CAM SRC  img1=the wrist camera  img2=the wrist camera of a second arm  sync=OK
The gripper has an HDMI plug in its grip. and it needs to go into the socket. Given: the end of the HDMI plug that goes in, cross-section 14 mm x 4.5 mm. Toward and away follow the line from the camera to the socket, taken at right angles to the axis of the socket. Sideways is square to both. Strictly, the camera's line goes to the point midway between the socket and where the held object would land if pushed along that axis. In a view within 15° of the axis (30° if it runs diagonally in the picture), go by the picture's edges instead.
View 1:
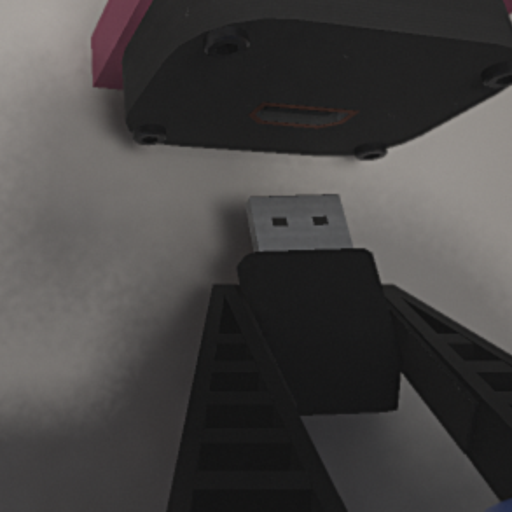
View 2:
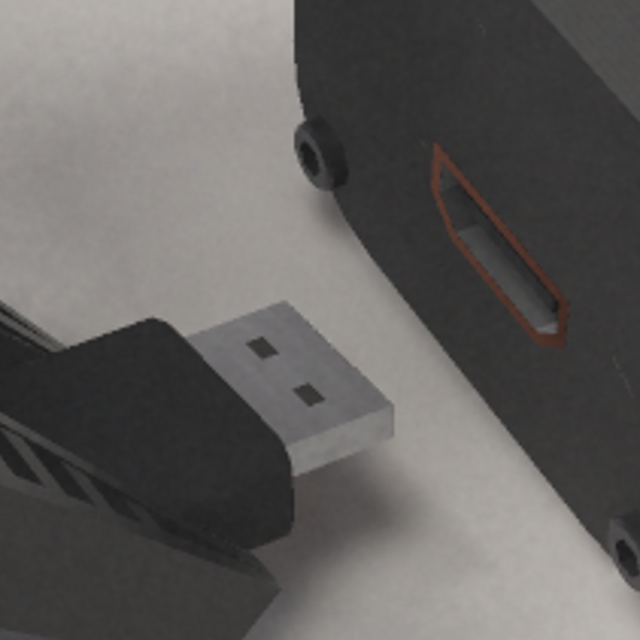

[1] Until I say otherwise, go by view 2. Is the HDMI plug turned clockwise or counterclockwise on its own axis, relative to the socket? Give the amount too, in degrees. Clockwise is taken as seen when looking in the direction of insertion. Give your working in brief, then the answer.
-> Across its tip, its midline runs from (340,350) to (342,404)
Matched to the socket, that would run from (344,354) to (338,399)
So it's rolled about 13° counterclockwise
=> 13° counterclockwise
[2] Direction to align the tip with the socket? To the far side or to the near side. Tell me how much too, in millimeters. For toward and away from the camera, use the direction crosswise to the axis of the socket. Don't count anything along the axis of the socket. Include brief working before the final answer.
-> View 2: tip at (341,377), socket at (497,255)
View 1: tip at (289,200), socket at (299,116)
Let g be the gap along the axis, d the offset away from view 2's camera, and s the offset downward in view 2
s ≈ 3.3 mm
In view 2 it looks 12.9 mm out along the axis: 0.92 g + 0.4 d = 12.9
In view 1 it looks -3.9 mm across the axis (right is positive): -0.94 d + 0.33 s = -3.9
Solving: g = 11.7 mm, d = 5.3 mm
=> 5.3 mm to the near side
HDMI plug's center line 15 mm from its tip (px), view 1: (311,297)
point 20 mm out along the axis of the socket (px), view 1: (325,243)
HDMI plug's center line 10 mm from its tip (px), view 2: (212,426)
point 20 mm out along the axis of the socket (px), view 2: (238,366)
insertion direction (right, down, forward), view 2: [0.87, -0.35, 0.35]
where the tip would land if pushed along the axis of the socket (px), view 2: (488,313)
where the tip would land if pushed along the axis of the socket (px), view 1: (277,131)
